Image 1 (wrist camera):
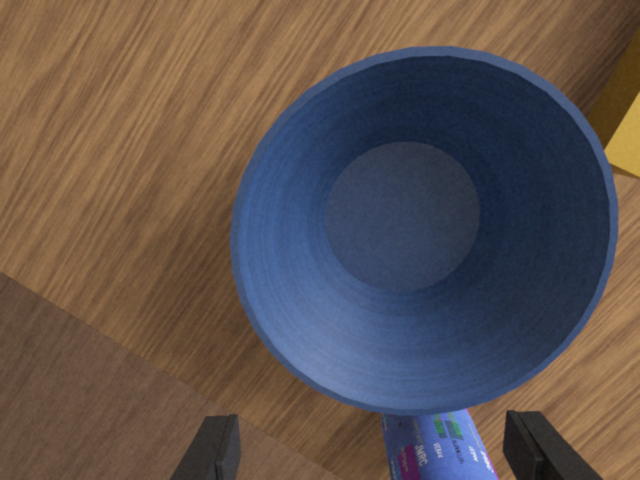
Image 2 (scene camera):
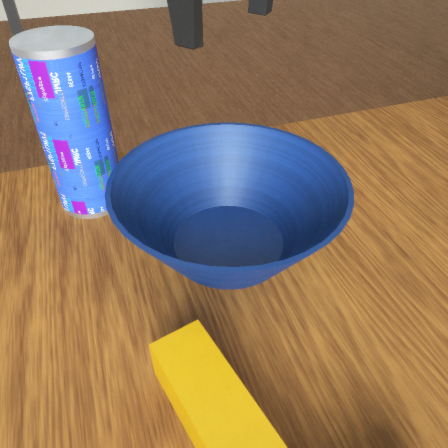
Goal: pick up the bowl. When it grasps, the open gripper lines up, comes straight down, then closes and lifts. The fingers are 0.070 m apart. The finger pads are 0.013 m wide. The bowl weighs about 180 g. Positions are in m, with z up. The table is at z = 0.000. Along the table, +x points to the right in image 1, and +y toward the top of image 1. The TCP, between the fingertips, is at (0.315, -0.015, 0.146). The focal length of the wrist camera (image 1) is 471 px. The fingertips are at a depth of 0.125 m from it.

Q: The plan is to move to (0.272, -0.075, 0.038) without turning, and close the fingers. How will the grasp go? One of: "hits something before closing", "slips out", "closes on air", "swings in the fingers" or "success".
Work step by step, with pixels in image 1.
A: Open fingertips: (199, 387) and (333, 385)
Their height above the table: 0.038 m
Way in: a finger hits the bowl at (337, 400).
Answer: hits something before closing

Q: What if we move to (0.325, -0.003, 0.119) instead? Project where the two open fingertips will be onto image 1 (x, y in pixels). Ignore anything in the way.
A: (284, 344) and (508, 340)

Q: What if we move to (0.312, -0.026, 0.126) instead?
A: (244, 417) and (468, 414)

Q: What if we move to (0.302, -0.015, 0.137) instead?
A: (199, 413) and (446, 409)

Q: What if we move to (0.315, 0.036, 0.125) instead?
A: (243, 229) and (497, 223)
